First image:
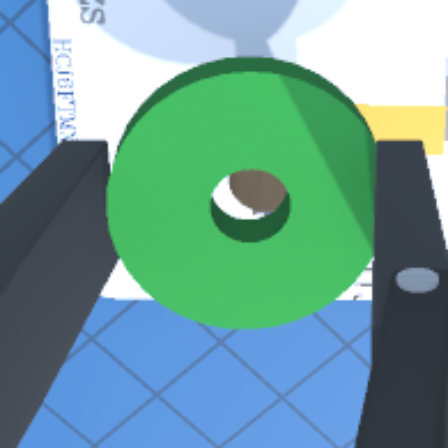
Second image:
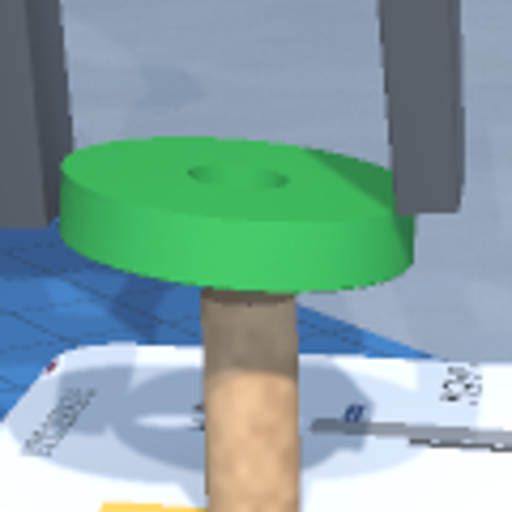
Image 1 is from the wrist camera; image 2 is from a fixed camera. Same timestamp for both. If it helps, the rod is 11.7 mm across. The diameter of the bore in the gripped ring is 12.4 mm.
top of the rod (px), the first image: (263, 179)
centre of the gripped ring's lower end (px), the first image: (249, 184)
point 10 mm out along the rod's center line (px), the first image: (260, 204)
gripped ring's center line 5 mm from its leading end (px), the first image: (250, 197)
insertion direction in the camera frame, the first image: [-0.07, -0.33, 0.94]
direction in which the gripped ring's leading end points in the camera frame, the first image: [-0.15, -0.33, 0.93]
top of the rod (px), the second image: (248, 293)
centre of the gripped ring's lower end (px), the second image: (233, 243)
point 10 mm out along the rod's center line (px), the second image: (246, 214)
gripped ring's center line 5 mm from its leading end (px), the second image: (236, 204)
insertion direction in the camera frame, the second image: [0.04, 0.99, 0.11]
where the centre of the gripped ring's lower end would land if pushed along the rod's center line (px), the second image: (234, 289)
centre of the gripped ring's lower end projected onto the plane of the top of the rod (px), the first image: (251, 170)

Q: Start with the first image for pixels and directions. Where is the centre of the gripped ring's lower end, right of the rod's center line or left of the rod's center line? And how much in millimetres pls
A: left, 2.2 mm

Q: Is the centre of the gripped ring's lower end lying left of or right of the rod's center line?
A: left

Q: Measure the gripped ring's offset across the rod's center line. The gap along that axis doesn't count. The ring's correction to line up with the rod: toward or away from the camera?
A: Away

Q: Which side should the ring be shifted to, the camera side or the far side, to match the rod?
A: The far side, 1.3 mm.

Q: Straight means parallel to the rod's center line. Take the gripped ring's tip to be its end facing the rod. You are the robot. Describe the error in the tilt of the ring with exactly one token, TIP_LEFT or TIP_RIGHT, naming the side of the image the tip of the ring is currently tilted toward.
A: TIP_LEFT

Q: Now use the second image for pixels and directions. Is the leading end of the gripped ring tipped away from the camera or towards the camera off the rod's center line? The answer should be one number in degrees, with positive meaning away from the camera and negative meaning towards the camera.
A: 1

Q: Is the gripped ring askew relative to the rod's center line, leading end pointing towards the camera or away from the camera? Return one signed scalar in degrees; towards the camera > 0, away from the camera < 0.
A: -1
